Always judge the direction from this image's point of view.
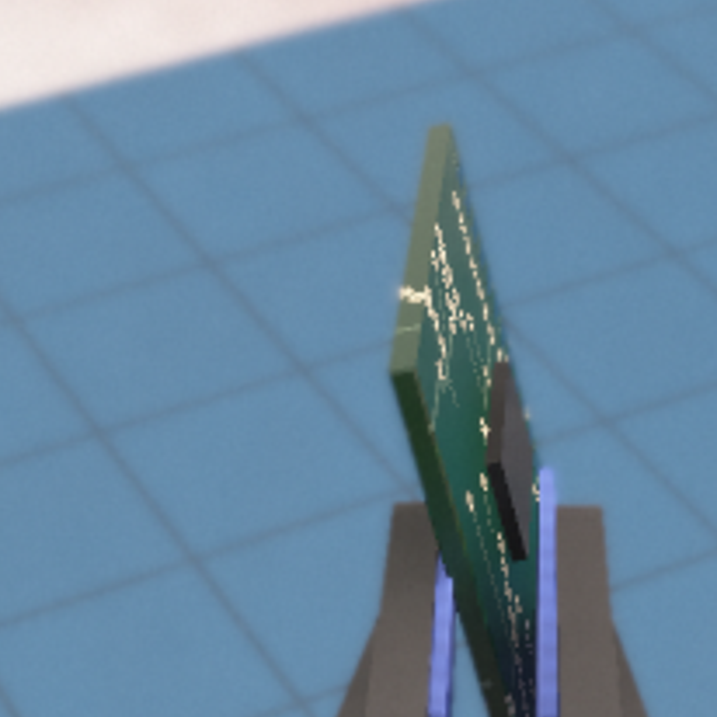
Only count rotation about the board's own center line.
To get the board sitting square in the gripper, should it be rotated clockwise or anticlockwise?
Clockwise
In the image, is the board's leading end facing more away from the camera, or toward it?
Away
